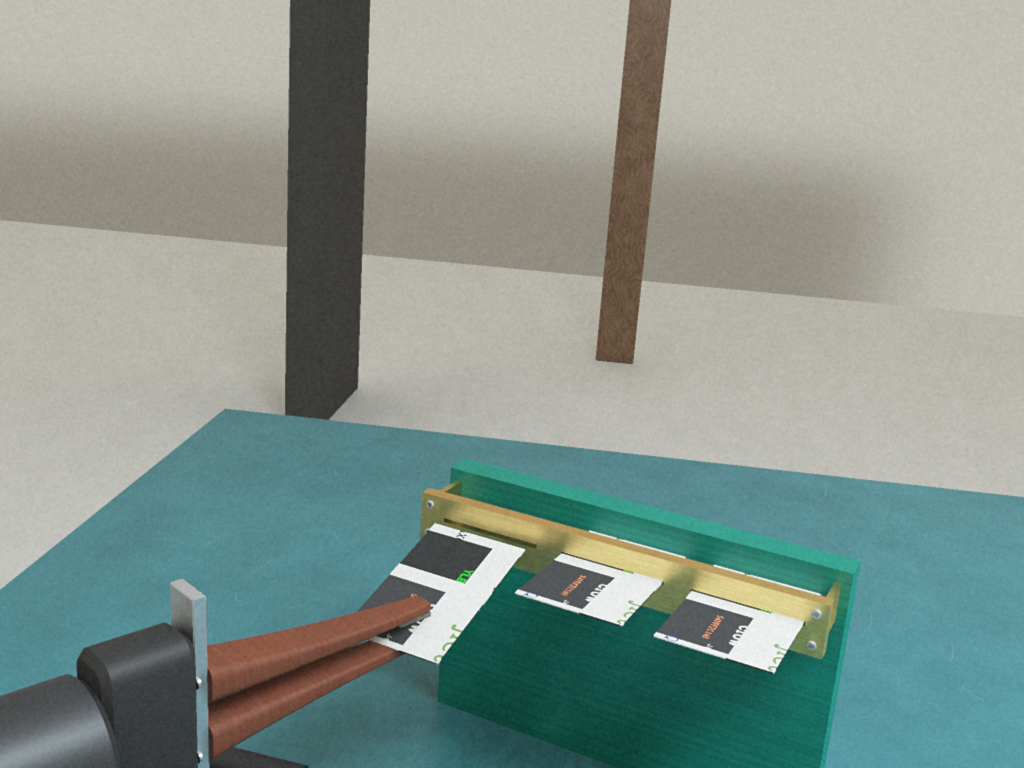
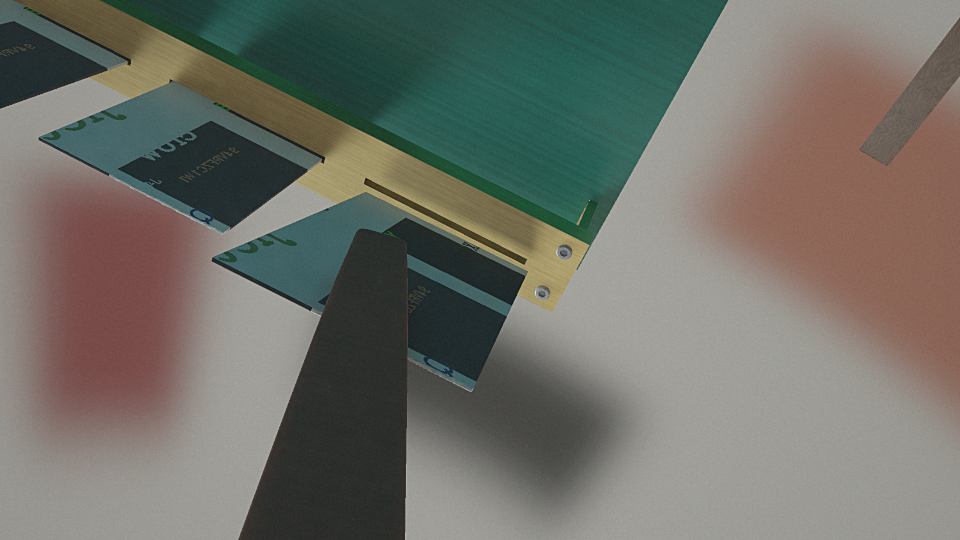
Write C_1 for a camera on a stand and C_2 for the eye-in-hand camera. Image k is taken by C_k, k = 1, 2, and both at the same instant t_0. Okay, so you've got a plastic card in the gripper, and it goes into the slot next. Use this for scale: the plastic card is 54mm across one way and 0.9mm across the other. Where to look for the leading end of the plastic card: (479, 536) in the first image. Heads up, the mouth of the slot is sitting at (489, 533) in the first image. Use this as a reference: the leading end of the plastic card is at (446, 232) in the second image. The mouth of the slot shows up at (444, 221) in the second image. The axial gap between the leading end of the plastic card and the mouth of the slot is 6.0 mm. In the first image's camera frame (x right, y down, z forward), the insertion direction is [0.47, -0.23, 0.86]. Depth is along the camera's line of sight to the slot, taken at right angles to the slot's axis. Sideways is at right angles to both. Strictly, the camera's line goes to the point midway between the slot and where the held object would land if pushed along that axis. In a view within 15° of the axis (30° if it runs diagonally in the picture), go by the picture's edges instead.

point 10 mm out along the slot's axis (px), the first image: (479, 539)
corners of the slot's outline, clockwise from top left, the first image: (444, 518), (536, 544), (536, 548), (443, 522)
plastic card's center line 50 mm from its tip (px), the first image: (428, 597)
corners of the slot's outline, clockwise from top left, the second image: (365, 177), (527, 259), (524, 265), (363, 183)
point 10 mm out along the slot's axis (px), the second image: (432, 235)
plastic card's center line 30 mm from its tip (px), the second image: (419, 255)
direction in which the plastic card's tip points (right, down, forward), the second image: [0.18, -0.25, 0.95]
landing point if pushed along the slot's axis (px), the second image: (452, 223)
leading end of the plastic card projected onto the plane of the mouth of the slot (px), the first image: (484, 532)

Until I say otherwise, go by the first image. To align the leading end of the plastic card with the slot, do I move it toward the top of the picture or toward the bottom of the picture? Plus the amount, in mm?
down, 1 mm

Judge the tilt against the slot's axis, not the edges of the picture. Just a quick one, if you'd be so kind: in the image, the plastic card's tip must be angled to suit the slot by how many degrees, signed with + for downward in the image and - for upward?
+12°

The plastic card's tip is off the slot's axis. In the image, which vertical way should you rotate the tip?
Down

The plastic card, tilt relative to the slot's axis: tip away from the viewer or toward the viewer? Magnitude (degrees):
toward, 13°

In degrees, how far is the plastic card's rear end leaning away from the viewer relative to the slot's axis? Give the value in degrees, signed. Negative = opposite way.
13

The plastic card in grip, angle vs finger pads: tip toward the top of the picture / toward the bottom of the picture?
up

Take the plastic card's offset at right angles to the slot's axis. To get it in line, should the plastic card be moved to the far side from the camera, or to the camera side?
To the camera side, 2 mm.
